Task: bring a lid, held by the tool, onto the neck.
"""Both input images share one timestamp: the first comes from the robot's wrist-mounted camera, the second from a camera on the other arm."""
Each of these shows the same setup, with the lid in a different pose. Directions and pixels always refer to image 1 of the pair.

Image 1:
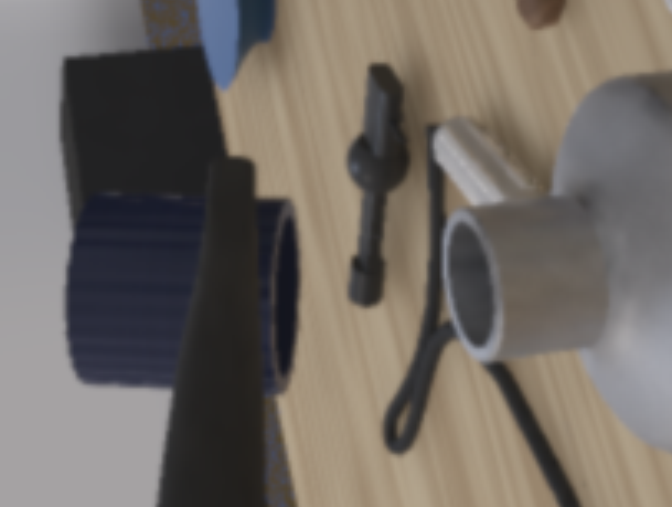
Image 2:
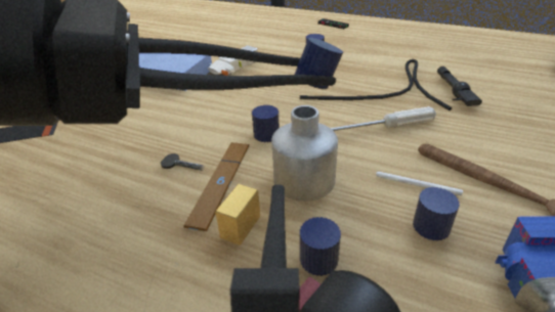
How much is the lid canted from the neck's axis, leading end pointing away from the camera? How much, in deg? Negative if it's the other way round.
-21

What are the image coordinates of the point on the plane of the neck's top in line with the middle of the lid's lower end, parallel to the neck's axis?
(456,273)

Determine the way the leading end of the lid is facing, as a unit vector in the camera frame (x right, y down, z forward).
[0.98, 0.01, -0.18]

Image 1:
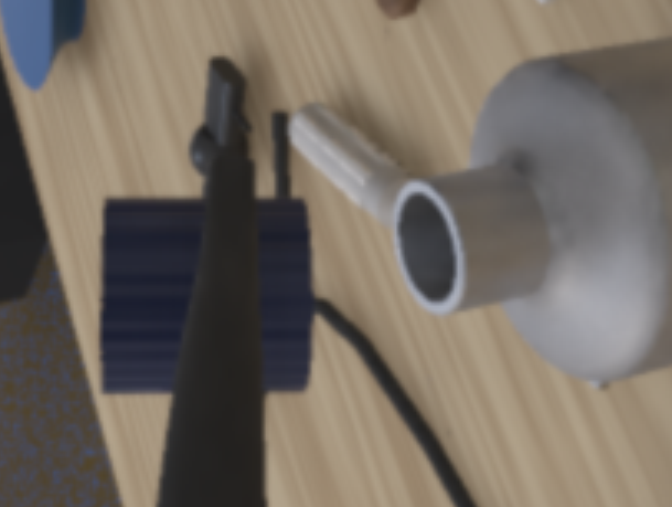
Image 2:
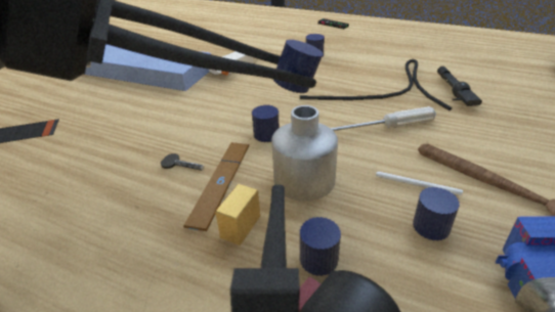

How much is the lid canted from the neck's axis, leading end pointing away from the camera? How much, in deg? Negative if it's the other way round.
-18

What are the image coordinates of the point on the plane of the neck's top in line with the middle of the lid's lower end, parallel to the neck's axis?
(470,257)

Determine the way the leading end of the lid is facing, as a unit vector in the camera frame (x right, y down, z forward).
[1.00, 0.01, 0.07]

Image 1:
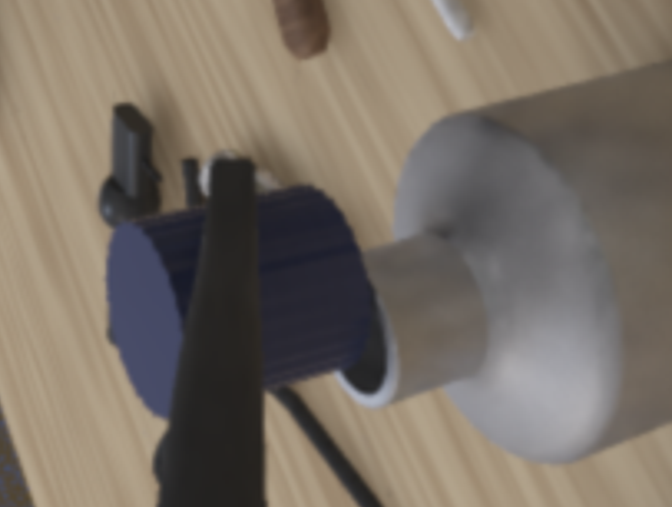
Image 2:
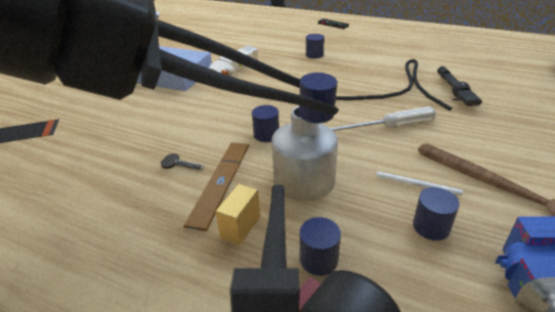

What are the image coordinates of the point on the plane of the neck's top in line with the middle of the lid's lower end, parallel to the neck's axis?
(325,274)

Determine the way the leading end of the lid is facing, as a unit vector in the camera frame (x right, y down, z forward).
[0.88, -0.14, 0.45]

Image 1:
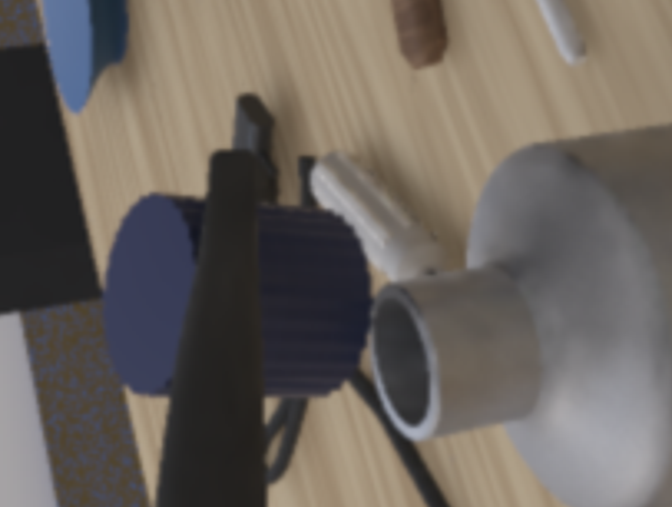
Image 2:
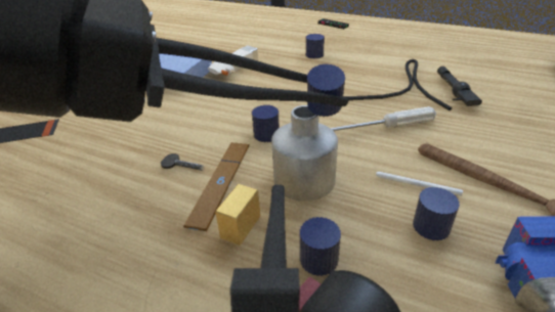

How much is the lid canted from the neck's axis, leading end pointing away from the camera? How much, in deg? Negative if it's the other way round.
15

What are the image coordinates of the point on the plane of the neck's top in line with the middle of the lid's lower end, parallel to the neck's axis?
(355,295)

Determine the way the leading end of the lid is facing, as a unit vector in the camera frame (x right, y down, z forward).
[0.85, 0.14, 0.51]
